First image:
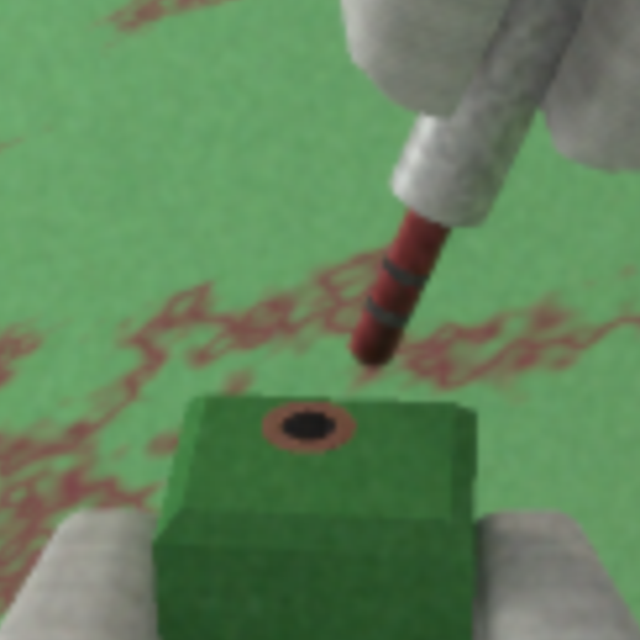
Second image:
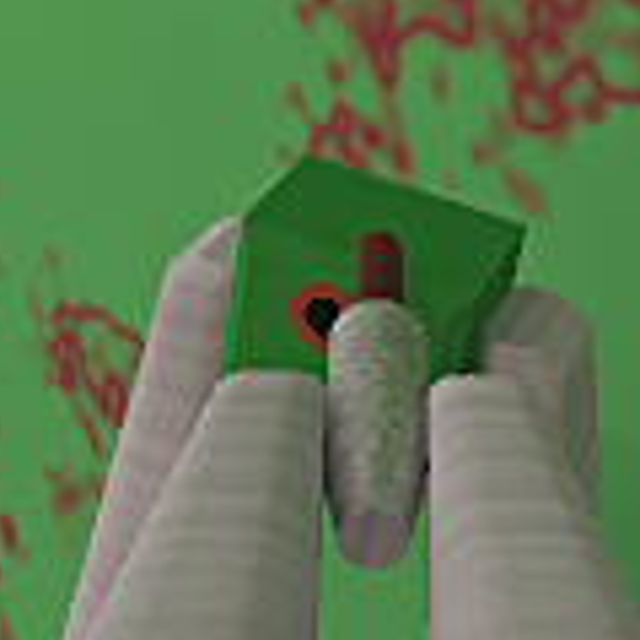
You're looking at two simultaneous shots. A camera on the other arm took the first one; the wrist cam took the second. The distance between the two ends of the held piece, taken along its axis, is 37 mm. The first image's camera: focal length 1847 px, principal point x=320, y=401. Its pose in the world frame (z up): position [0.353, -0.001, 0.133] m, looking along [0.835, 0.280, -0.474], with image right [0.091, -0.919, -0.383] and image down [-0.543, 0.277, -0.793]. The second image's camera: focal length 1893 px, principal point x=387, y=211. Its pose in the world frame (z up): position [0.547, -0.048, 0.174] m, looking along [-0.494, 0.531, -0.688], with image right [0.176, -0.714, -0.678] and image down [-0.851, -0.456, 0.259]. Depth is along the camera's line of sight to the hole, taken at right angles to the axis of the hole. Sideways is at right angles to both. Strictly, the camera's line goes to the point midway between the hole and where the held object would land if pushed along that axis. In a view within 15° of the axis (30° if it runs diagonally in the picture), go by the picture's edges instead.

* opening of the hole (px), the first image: x=308, y=426
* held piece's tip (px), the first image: x=366, y=358
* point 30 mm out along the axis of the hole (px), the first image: x=305, y=14
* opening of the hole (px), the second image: x=326, y=317
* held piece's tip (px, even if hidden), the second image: x=380, y=246
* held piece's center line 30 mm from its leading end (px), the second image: x=375, y=474
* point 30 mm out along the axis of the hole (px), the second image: x=164, y=511
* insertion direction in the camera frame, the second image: [0.35, -0.40, 0.84]
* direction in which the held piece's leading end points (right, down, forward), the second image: [0.01, -0.49, 0.87]
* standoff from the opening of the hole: 0.6 mm
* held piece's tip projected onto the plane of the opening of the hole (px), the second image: x=383, y=243
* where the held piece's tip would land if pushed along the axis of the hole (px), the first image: x=366, y=364
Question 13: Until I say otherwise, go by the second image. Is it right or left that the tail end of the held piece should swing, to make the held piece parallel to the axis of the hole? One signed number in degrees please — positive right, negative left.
-19
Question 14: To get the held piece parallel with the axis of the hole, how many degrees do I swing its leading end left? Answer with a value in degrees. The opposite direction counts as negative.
-19
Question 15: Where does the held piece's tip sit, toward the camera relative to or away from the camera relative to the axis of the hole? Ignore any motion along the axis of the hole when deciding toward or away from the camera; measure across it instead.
toward
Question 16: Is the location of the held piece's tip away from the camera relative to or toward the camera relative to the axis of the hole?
toward
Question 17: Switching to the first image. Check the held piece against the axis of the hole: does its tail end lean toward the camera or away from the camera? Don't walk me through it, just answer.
toward
